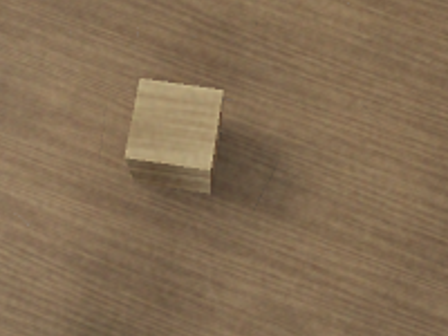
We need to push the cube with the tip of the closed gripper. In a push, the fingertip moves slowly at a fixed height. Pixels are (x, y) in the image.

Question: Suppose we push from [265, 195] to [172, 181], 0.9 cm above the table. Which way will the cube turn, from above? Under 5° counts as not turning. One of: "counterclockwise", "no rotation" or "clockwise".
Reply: clockwise

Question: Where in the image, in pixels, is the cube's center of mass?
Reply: [176, 138]

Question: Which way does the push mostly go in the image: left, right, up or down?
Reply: left
